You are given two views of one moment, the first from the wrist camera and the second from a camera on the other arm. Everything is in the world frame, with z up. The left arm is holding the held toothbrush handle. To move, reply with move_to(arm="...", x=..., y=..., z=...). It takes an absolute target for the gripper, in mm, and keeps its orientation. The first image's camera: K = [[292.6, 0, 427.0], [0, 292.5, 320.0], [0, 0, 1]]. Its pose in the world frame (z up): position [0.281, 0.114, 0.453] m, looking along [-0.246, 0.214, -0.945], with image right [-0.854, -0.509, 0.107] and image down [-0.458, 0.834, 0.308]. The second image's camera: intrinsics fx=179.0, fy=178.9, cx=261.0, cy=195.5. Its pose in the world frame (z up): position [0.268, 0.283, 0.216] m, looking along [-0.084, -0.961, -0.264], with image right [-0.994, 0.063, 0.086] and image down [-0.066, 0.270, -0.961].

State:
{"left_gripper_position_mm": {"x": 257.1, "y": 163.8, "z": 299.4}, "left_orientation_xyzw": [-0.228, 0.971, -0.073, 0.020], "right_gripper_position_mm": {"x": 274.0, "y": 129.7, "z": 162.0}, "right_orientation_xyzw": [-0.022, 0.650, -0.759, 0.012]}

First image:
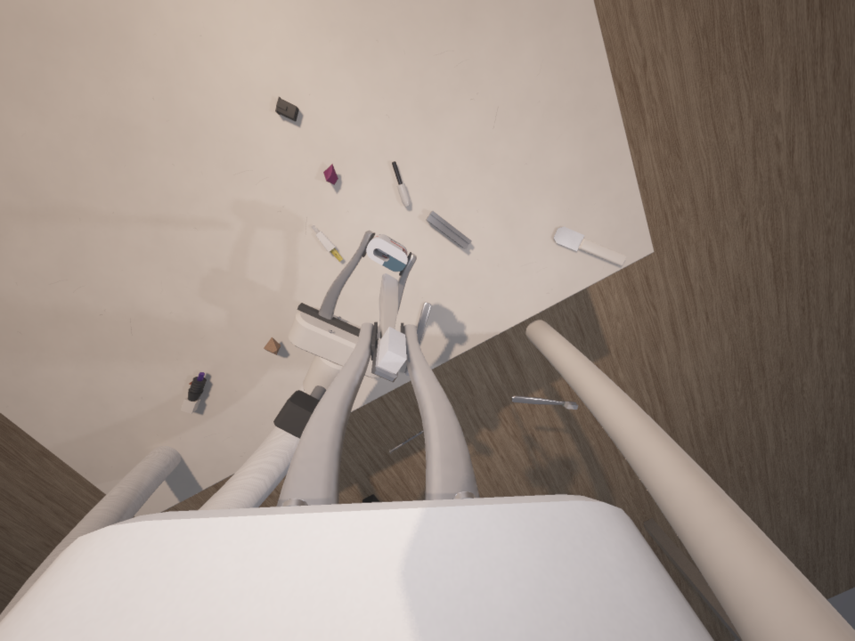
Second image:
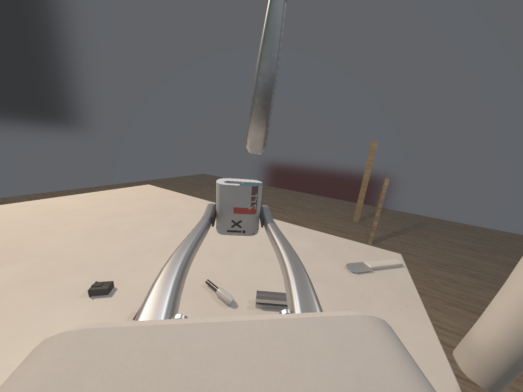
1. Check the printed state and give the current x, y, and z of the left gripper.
{"x": 257.1, "y": 163.8, "z": 299.4}
